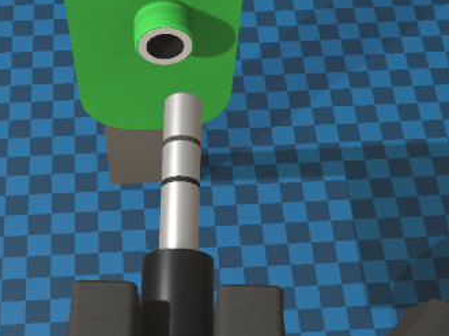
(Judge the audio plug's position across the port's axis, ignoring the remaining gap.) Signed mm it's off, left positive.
-3 mm

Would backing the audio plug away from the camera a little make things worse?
Yes

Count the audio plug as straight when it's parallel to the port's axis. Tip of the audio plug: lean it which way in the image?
Left

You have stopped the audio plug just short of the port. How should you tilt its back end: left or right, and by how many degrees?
Right, 4°

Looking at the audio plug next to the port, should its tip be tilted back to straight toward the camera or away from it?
Its tip should be tilted back away from the camera.

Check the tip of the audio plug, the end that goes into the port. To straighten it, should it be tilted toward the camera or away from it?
Away from it
